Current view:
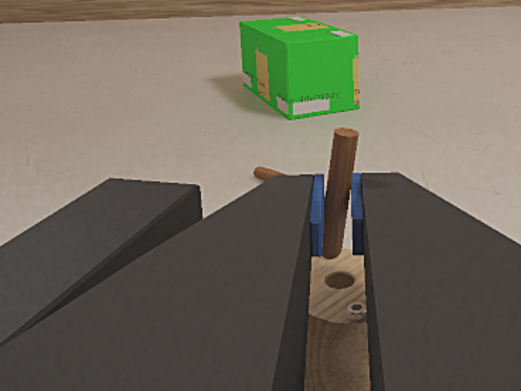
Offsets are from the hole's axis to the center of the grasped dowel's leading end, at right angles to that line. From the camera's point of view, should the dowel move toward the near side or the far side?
Toward the far side.
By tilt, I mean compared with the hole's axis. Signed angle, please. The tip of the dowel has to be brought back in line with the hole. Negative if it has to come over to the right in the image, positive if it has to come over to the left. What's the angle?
-9°
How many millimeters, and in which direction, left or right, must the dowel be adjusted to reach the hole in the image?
2 mm, right
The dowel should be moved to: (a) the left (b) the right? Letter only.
b
